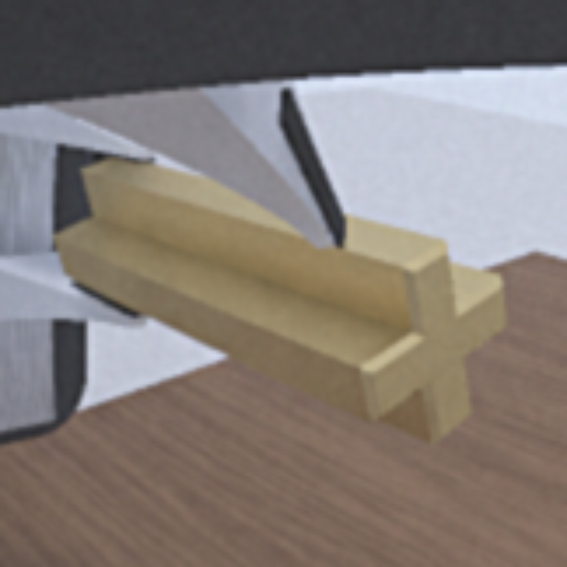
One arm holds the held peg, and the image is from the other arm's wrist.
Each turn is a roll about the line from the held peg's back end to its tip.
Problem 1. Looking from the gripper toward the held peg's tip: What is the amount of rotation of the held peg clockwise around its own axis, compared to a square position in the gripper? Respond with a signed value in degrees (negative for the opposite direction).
19

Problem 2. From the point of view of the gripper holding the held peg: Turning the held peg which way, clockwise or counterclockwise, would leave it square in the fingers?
Counterclockwise

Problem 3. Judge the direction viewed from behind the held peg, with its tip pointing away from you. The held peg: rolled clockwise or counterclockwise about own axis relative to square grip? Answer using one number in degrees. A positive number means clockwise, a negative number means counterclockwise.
19

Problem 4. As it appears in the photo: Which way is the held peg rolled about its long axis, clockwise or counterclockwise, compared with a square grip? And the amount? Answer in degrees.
19 degrees counterclockwise
